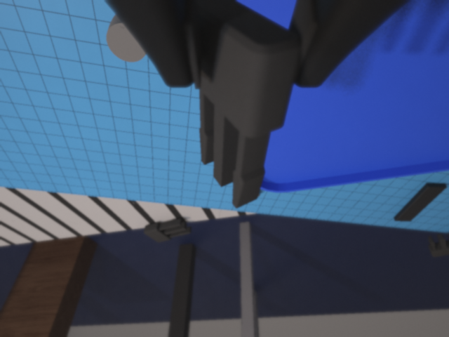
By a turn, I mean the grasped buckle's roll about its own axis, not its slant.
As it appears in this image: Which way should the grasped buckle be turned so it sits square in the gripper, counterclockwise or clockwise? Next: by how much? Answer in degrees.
Clockwise, 30.2°

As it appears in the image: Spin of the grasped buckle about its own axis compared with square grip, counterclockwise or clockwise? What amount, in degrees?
Counterclockwise, 30.2°
